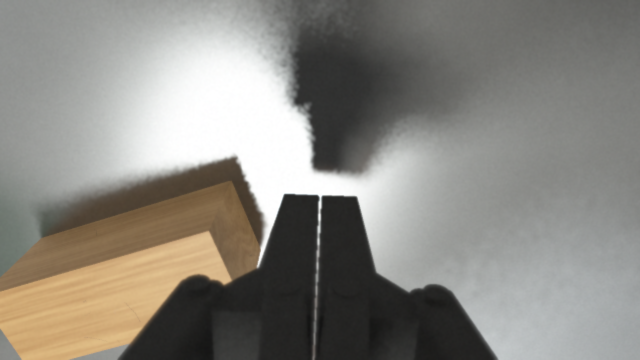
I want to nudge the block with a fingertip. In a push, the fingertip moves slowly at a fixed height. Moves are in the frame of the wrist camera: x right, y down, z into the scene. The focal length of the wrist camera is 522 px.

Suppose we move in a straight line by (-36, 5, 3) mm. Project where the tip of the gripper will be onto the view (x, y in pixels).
(180, 242)

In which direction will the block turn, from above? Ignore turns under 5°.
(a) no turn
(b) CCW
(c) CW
b

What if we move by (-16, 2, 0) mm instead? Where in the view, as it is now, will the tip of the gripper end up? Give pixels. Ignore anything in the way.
(256, 232)

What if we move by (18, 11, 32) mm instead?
(374, 252)
